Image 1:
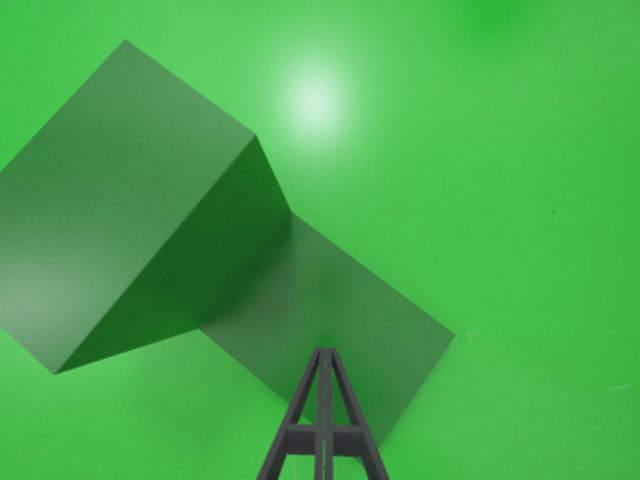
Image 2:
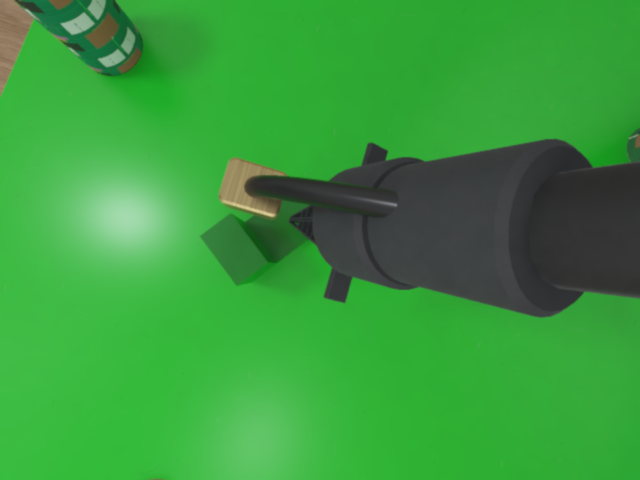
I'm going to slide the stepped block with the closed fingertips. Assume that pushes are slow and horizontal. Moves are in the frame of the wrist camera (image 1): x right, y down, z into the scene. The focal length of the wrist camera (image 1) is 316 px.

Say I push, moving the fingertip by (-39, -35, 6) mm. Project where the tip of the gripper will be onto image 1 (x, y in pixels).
(201, 235)

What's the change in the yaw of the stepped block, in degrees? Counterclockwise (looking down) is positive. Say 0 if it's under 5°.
0

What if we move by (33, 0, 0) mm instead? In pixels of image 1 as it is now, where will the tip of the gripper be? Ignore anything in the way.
(437, 354)
